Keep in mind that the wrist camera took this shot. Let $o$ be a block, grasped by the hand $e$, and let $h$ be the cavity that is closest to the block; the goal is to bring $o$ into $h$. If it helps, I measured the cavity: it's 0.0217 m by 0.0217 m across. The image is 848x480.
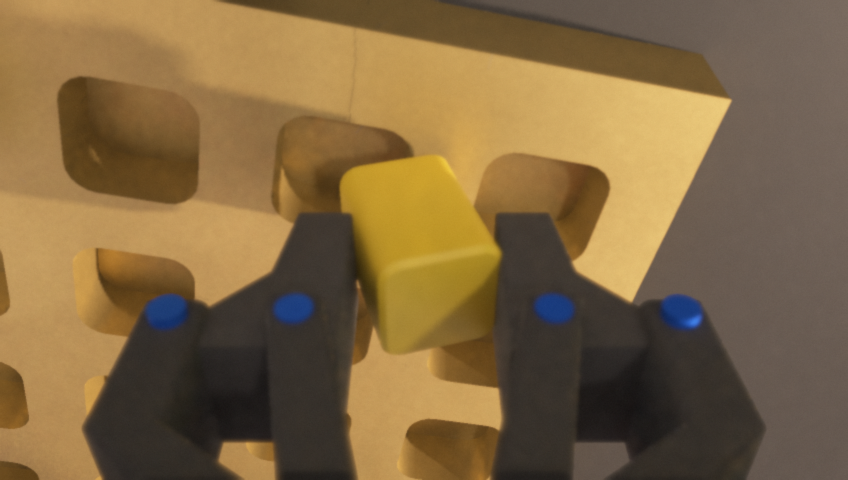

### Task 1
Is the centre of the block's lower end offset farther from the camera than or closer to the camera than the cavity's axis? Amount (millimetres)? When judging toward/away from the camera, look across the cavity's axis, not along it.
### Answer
0.4 mm farther
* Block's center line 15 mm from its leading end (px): (421, 261)
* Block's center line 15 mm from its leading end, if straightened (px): (391, 263)

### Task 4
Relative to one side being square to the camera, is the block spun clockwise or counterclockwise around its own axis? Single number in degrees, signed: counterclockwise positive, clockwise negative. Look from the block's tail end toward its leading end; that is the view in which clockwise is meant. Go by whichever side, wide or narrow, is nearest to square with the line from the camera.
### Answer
-19
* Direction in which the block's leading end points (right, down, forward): [-0.29, -0.59, 0.75]
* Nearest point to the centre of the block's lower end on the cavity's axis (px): (337, 196)

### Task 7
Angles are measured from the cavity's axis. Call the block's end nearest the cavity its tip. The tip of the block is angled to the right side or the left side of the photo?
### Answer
It is angled to the left side.

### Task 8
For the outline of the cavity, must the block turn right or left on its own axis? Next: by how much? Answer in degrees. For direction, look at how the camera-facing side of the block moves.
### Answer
11° right

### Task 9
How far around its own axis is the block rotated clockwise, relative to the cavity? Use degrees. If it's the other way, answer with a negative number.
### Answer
-11
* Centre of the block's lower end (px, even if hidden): (394, 204)

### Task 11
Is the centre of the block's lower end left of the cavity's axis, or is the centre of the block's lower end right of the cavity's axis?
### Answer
Right

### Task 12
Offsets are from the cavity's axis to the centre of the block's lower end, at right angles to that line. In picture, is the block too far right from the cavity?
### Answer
Yes
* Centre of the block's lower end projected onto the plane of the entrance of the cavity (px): (395, 187)
